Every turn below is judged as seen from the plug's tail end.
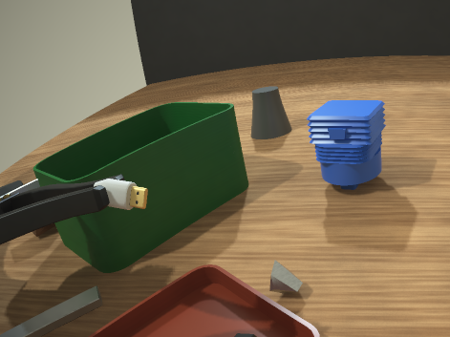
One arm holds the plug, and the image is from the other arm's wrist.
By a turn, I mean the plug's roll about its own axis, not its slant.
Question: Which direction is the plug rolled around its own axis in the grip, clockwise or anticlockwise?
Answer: Anticlockwise

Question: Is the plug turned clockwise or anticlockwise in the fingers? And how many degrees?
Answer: 16° anticlockwise
